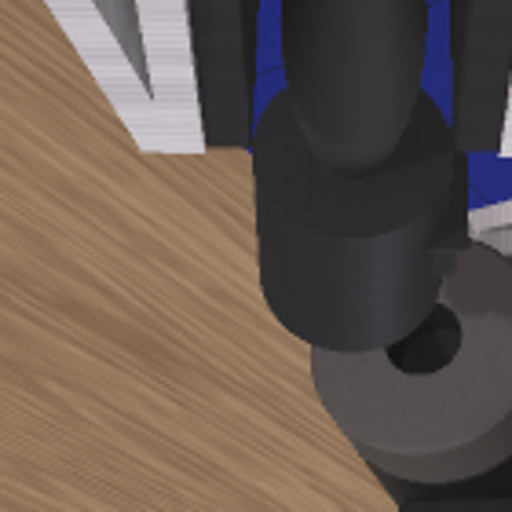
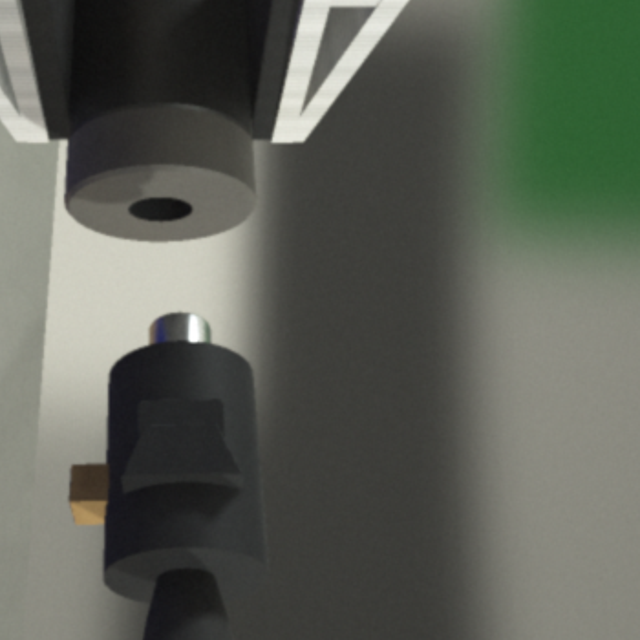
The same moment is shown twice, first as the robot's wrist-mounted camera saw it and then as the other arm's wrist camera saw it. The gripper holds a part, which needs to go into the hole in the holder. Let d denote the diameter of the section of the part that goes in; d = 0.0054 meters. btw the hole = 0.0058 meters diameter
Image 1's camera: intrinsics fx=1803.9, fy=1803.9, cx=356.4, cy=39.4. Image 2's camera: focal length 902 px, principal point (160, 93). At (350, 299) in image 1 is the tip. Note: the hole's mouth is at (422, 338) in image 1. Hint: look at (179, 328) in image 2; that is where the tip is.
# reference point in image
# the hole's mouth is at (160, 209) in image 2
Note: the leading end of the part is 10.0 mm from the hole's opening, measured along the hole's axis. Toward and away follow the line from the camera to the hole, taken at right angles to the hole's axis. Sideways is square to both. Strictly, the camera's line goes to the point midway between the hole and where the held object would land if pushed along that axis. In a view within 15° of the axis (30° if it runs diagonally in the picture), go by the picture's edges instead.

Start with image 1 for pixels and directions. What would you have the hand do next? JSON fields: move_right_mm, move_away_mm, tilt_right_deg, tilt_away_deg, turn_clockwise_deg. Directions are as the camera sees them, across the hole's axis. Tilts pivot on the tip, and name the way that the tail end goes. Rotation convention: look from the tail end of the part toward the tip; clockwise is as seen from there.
{"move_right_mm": 2.9, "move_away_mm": 0.2, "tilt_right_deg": -14, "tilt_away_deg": 9, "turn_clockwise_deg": 0}
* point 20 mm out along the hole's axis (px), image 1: (343, 204)
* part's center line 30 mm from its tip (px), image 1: (353, 53)
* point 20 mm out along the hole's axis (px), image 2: (161, 447)
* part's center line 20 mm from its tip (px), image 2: (186, 578)
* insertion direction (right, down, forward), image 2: [0.00, -0.87, 0.49]
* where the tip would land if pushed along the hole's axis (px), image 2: (178, 219)
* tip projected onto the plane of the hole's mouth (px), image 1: (389, 361)

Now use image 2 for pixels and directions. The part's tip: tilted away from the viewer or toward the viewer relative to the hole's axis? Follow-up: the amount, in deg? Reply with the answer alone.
away, 16.7°
